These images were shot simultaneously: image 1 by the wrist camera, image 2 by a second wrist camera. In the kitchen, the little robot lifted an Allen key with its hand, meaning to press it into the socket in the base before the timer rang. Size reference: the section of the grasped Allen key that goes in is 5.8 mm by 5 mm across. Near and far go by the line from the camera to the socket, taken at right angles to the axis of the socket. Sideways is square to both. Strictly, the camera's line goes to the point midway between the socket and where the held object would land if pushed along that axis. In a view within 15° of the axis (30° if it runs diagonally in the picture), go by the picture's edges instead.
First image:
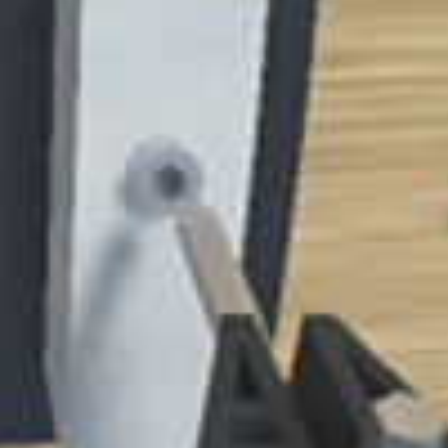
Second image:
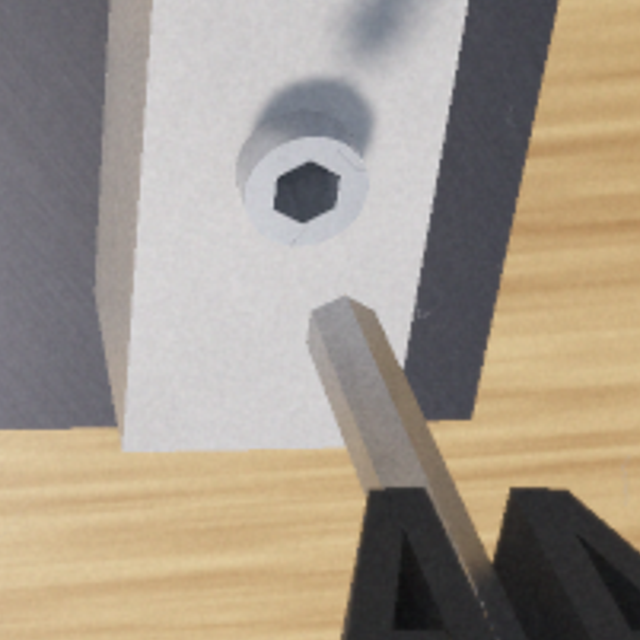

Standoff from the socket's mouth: 16 mm
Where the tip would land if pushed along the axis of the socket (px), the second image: (301, 221)

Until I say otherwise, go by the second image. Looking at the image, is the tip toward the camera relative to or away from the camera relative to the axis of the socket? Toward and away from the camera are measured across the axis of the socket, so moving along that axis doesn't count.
Away

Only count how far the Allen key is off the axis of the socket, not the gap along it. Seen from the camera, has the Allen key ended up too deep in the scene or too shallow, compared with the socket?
Too deep

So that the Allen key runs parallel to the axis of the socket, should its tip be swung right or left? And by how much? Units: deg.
2 degrees right

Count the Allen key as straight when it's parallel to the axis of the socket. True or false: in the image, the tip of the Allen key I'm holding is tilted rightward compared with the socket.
False

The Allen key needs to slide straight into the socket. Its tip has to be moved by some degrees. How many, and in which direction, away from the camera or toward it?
4 degrees, toward the camera.
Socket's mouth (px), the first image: (167, 184)
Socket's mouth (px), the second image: (306, 192)
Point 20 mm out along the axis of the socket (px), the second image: (354, 320)
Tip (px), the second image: (339, 325)
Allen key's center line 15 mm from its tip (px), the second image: (381, 425)
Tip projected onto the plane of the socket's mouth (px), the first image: (169, 166)
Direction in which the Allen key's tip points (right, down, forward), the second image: [0.01, -0.55, 0.84]
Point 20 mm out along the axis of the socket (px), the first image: (198, 252)
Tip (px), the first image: (194, 219)
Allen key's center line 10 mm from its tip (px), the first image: (212, 263)

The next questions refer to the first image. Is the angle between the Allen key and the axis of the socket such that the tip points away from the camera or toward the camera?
Toward

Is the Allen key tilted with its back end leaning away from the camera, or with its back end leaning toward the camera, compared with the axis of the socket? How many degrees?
4 degrees away
